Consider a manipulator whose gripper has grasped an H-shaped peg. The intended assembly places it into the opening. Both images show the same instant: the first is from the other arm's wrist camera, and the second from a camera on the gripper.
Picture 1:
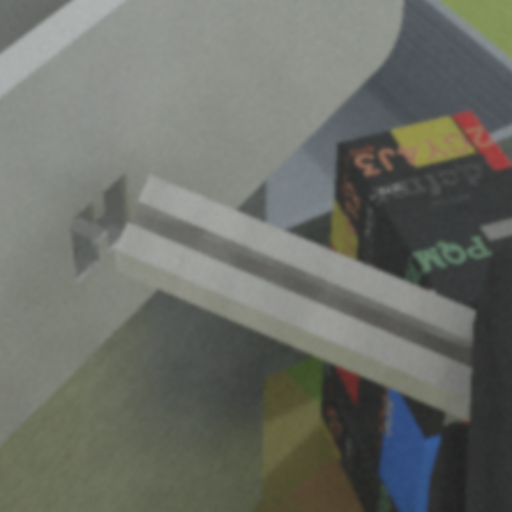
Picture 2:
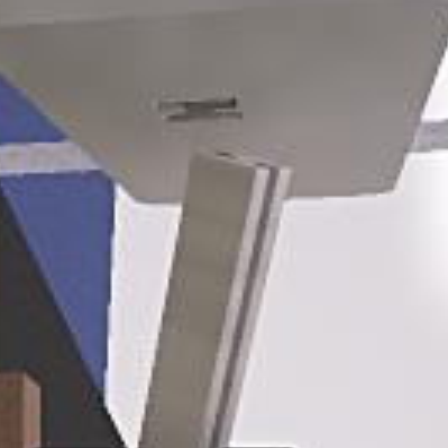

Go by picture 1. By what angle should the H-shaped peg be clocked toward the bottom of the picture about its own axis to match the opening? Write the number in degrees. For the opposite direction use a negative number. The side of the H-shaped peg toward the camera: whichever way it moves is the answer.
-23

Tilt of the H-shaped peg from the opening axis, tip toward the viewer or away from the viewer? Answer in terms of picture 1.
Toward

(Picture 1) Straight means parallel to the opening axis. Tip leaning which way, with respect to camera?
Toward the camera.

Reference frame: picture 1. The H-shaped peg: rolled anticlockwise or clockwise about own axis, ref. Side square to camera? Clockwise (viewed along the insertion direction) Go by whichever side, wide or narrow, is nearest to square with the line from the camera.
Clockwise

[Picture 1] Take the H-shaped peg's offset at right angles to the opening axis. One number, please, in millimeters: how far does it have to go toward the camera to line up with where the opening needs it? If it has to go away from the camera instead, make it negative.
-4.3 mm

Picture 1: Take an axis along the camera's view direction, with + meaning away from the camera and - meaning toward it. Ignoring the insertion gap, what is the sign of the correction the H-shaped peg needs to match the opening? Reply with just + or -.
+
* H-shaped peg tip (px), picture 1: [132, 223]
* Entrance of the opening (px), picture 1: [101, 227]
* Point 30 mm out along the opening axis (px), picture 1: [387, 376]
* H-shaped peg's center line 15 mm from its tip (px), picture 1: [292, 291]
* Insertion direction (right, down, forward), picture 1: [-0.80, -0.38, 0.47]
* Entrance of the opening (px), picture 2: [198, 111]
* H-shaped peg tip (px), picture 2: [242, 159]
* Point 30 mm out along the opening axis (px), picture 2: [204, 420]
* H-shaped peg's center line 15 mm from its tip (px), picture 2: [211, 310]
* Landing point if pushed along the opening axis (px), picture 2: [242, 105]
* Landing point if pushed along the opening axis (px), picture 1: [88, 201]

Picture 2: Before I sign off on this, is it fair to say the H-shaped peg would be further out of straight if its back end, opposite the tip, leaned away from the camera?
Yes

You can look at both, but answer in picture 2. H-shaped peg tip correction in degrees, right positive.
-13

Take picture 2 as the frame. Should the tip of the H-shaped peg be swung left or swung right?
It should be swung left.
